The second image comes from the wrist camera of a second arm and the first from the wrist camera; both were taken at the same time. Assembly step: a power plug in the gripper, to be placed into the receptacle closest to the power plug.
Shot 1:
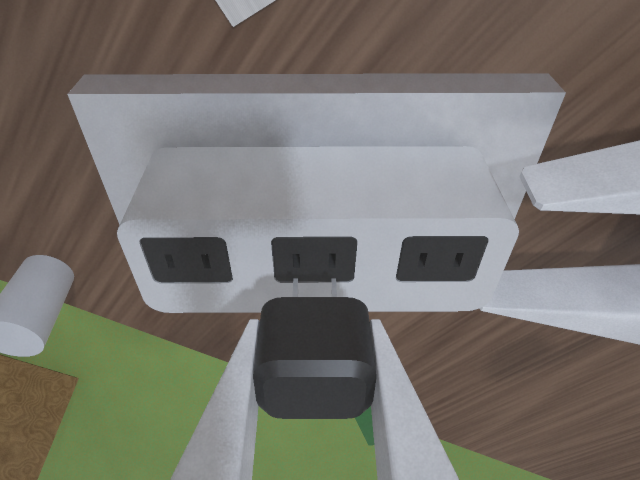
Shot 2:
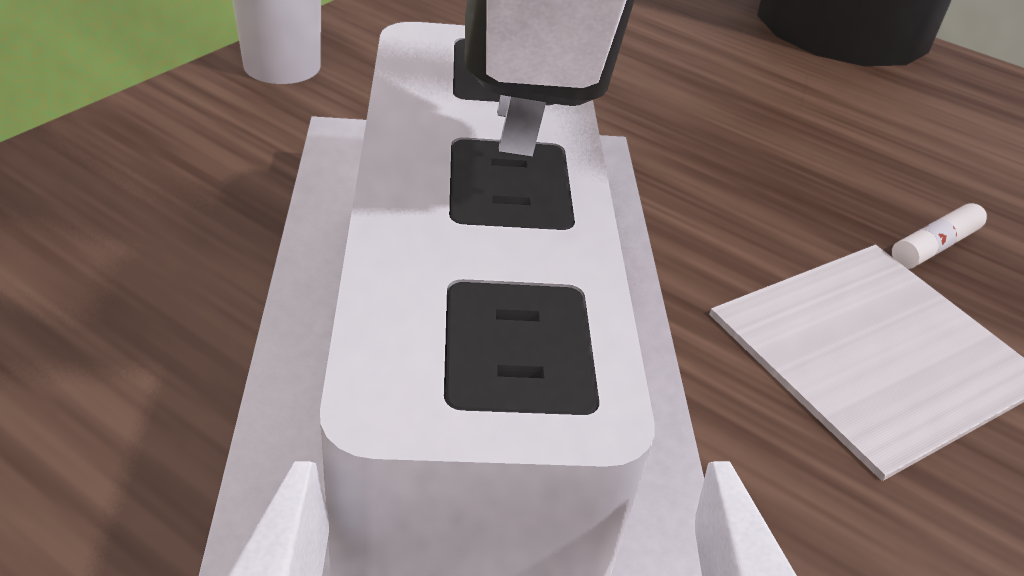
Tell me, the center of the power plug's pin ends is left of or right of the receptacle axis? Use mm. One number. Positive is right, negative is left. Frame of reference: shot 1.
0.1
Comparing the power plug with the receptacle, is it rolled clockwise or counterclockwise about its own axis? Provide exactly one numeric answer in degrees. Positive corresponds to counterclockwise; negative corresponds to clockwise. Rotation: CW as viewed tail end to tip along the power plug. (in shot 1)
0
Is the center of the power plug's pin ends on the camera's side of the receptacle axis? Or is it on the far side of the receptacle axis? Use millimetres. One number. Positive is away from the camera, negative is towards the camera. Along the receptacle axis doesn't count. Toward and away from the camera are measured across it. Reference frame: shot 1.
0.3
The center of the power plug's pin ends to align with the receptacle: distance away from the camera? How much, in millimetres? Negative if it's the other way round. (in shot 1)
-0.3
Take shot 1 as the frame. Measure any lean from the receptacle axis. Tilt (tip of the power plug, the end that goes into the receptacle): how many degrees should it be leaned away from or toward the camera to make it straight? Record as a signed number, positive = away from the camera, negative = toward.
-6°
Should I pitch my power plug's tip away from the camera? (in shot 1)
No.
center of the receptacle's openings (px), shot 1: (314, 260)
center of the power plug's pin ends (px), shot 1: (314, 284)
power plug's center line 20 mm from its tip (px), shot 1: (314, 330)
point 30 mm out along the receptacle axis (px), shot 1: (314, 332)
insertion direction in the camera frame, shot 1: [-0.01, -0.69, 0.73]
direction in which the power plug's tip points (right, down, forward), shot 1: [0.00, -0.61, 0.79]
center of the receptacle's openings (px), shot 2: (510, 181)
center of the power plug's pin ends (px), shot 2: (513, 134)
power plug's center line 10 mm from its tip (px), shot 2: (524, 88)
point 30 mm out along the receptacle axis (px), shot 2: (526, 40)
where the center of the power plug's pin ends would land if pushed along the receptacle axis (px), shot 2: (508, 181)
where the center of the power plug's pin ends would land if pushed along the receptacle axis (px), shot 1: (314, 261)
